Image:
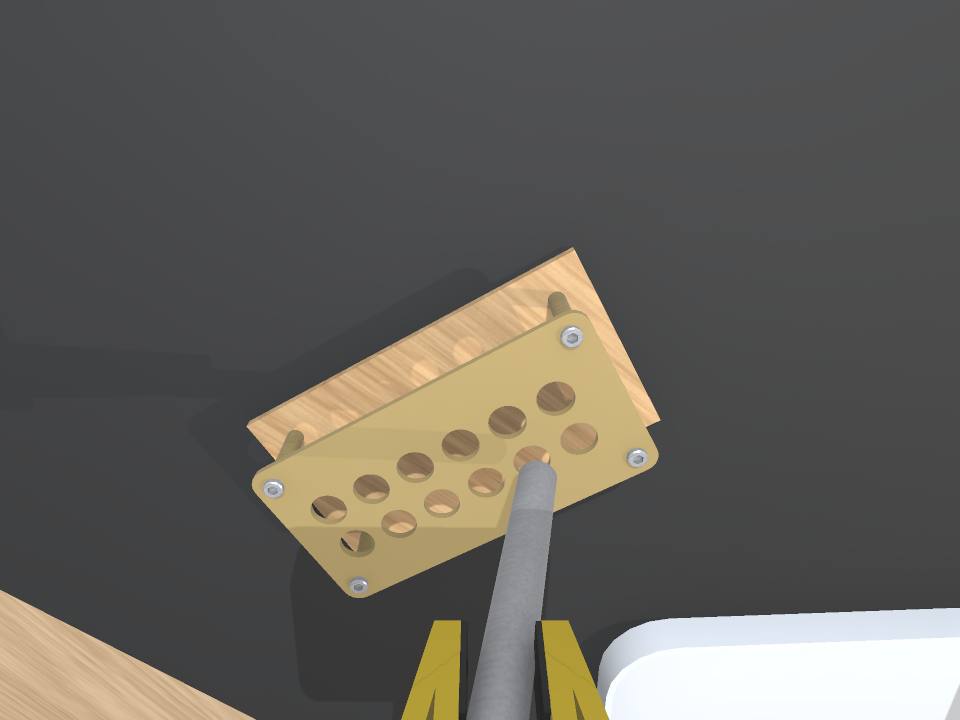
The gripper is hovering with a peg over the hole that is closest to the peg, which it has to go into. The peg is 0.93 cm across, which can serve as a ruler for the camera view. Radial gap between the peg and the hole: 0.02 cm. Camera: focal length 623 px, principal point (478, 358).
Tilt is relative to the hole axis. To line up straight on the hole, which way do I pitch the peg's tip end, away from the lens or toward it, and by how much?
Toward the lens, 4°
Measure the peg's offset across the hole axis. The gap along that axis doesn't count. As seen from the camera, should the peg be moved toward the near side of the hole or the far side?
far
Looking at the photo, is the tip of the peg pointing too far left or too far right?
It's pointing too far right.
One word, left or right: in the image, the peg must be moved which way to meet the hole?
left
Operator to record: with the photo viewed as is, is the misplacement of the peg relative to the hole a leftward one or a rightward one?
Rightward
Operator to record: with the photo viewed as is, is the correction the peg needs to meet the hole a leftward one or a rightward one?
Leftward
